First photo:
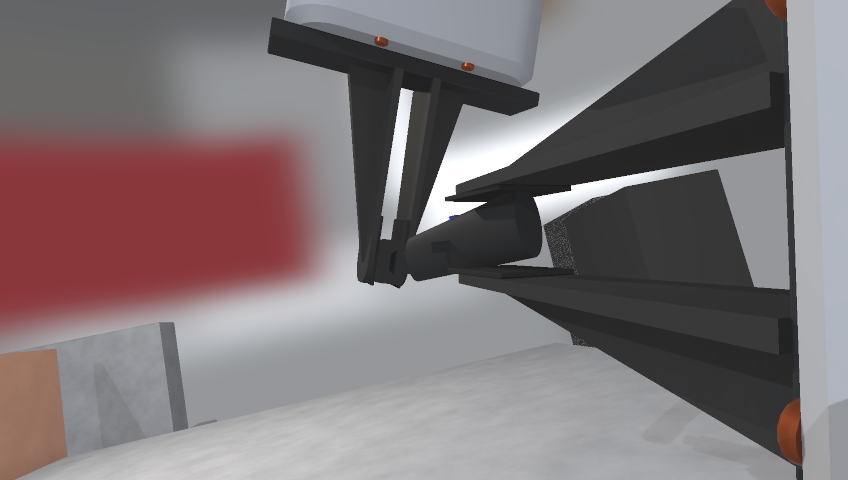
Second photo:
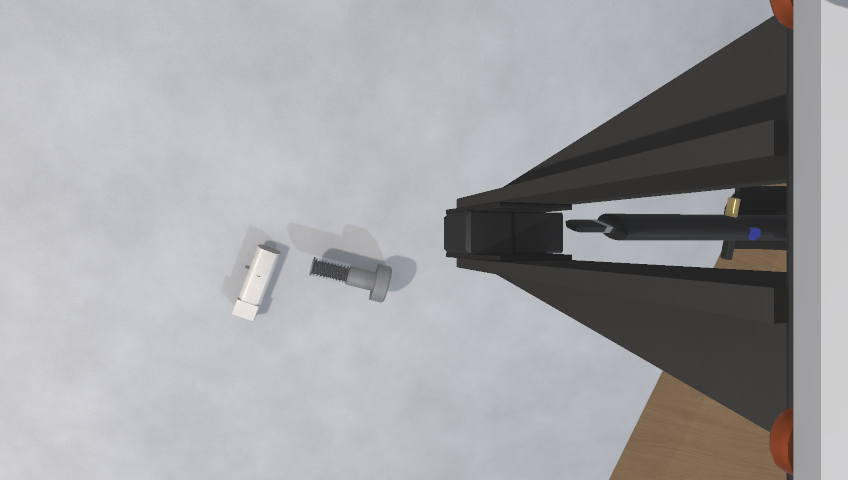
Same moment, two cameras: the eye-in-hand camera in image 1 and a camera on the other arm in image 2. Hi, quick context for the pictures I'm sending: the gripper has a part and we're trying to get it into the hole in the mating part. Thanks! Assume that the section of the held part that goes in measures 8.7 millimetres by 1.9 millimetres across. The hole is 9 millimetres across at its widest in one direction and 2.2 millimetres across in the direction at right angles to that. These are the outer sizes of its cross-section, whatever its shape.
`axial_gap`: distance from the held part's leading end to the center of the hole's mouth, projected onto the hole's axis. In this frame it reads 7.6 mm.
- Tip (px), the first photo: [403, 263]
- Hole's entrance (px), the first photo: [392, 262]
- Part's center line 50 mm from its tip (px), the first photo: [466, 242]
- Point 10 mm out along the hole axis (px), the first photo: [401, 263]
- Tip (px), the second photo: [570, 226]
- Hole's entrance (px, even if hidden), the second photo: [544, 233]
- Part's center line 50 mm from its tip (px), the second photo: [745, 227]
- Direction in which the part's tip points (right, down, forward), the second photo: [-0.99, 0.00, -0.15]
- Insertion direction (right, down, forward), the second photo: [-0.96, 0.00, -0.29]
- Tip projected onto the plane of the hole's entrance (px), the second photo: [544, 226]
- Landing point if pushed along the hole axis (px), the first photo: [397, 262]
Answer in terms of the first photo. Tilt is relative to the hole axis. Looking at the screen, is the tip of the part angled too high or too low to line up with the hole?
Too low
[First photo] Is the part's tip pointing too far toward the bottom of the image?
Yes
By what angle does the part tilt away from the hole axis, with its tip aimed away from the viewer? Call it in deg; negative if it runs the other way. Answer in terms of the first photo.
0
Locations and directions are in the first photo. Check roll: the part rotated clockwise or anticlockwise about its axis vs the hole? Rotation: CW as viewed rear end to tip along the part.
Anticlockwise
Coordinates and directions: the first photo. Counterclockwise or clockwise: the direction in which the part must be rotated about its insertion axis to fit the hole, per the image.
clockwise
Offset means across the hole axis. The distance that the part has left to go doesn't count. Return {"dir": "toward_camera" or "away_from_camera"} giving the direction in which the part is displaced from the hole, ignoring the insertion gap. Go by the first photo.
{"dir": "away_from_camera"}
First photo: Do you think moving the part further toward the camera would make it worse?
No
